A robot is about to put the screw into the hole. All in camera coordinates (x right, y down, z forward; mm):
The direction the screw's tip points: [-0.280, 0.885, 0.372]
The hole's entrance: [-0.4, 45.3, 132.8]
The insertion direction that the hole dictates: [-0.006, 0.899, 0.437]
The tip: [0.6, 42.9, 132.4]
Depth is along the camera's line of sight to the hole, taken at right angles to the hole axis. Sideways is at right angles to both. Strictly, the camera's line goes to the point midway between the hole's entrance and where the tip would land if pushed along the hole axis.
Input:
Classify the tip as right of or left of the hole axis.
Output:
right

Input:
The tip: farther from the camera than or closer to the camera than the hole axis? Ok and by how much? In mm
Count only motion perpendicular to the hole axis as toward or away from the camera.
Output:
1 mm farther

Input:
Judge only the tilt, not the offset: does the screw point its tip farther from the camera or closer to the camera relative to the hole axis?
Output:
closer

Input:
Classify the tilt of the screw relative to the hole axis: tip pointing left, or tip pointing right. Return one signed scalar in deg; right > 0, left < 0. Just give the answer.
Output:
-16
